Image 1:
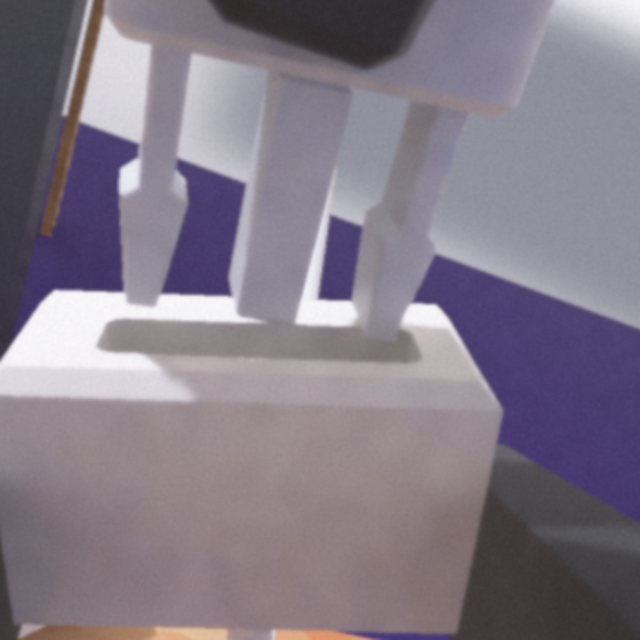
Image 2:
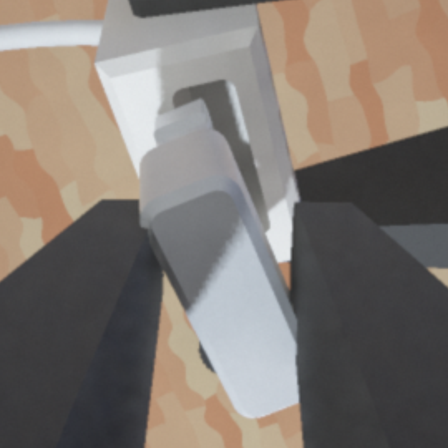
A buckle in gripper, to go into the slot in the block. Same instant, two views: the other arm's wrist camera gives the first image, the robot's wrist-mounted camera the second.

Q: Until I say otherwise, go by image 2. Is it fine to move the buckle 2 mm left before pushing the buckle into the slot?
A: Not yet. That move goes the wrong way. Swing the buckle's back end 4.4° left and 10.6° farther from the camera, pivoting on its leading end. Turn it 7.0° clockwise, as seen from its back end. Move the buckle 2 mm right. Then guide it straight in.

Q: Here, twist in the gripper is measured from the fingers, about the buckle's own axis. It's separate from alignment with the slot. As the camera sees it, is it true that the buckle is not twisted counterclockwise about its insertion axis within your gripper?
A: No

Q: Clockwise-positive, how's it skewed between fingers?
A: -22.1°
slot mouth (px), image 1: (260,339)
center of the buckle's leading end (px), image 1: (260,304)
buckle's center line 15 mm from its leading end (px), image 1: (301,115)
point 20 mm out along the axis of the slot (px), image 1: (270,65)
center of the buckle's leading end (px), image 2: (210,180)
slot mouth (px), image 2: (224,167)
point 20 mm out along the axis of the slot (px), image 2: (231,262)
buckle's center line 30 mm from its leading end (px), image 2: (236,301)
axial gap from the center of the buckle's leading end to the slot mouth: 2 mm
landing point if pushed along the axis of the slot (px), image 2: (209,170)
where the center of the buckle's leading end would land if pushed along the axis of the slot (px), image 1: (259,330)
